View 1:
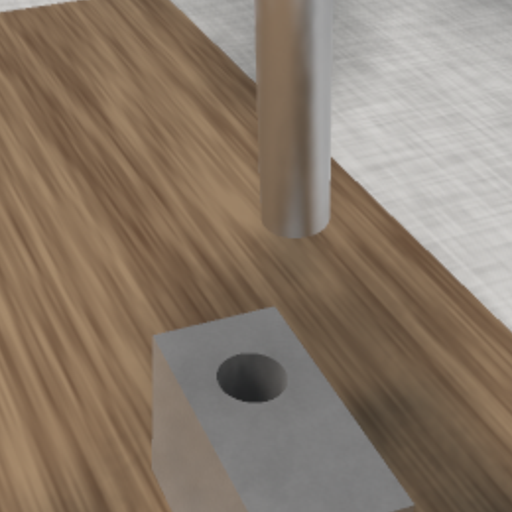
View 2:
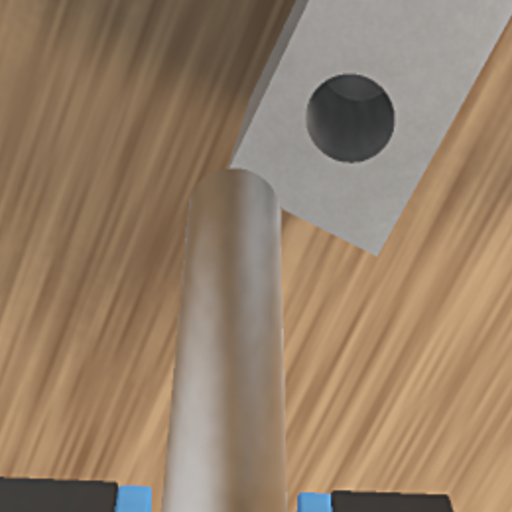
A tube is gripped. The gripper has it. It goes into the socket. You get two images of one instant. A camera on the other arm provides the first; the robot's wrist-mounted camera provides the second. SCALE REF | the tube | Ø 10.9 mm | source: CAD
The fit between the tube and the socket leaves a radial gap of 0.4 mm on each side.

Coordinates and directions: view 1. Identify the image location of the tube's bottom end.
[295, 216]

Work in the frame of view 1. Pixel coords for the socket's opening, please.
[252, 377]

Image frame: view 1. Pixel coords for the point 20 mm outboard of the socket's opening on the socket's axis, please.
[260, 282]

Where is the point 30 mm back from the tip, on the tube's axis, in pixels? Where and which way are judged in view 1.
[293, 49]

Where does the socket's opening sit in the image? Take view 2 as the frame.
[350, 119]

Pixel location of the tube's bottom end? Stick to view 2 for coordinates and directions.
[234, 211]

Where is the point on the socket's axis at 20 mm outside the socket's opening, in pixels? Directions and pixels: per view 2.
[342, 174]

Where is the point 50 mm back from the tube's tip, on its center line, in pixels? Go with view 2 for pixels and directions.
[226, 438]

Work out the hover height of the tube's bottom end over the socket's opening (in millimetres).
24 mm

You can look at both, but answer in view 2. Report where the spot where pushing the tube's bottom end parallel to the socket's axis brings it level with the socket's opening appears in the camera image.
[254, 142]

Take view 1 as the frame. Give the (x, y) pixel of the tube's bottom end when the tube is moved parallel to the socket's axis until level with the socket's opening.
[283, 331]

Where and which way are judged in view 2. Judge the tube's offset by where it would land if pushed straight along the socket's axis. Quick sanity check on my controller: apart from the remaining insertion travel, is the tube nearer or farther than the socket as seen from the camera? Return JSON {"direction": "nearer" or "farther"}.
{"direction": "farther"}

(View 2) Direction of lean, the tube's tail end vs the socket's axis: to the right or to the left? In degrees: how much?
right, 6°

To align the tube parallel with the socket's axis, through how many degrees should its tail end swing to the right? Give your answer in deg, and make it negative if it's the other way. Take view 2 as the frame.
-6

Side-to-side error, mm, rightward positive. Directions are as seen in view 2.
-12 mm

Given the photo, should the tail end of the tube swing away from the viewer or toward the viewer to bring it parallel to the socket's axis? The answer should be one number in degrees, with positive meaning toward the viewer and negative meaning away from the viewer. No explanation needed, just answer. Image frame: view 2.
+1
